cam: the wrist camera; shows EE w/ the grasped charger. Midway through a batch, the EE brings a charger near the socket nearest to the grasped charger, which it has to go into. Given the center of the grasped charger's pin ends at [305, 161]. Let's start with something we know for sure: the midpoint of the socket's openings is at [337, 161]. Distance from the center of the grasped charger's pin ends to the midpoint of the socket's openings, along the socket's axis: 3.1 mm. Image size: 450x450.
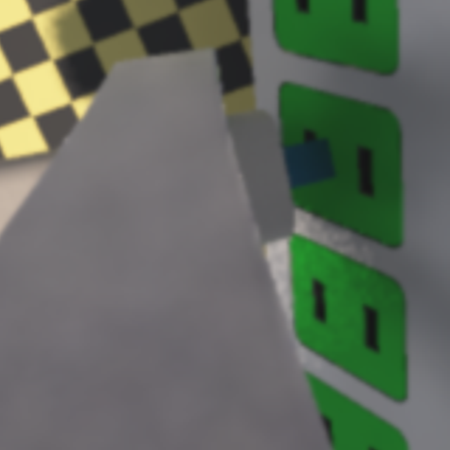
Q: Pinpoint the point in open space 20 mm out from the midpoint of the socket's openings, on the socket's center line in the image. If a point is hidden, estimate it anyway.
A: [237, 197]
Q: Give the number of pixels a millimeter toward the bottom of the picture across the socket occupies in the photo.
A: 6.3
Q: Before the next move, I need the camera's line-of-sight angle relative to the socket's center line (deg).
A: 52
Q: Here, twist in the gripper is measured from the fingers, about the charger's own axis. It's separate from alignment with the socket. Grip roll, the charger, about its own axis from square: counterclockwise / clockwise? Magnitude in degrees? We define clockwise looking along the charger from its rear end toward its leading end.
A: 19° counterclockwise
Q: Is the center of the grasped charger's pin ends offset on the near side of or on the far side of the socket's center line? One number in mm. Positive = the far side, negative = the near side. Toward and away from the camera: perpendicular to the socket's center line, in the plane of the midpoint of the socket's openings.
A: 3.8
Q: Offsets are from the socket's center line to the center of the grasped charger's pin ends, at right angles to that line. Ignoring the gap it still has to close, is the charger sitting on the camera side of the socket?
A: No
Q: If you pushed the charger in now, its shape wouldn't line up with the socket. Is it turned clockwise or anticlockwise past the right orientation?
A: It's turned anticlockwise past it.
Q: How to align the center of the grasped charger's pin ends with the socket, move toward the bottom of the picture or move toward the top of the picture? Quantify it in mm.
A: 1.8 mm down
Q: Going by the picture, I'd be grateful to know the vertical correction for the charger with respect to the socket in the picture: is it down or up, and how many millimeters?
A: Down, 1.8 mm
